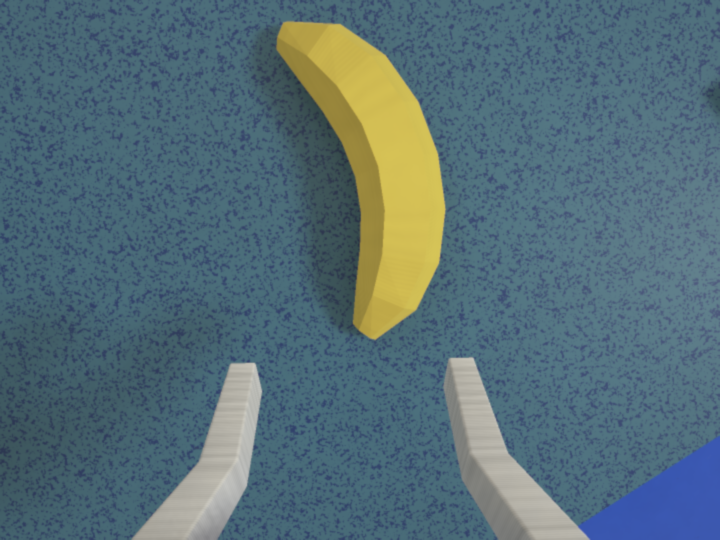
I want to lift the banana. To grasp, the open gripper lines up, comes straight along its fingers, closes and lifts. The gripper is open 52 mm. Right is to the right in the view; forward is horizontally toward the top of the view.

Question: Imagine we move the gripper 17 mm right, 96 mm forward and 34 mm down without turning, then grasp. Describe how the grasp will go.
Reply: The fingers miss it, and close on air.

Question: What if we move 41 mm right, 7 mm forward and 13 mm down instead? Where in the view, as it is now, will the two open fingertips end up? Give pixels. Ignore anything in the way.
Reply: (402, 339) and (571, 335)

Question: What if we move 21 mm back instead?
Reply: (260, 451) and (444, 446)

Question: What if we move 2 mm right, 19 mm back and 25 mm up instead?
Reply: (247, 497) and (476, 491)

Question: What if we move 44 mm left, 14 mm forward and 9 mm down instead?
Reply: (112, 322) and (291, 318)
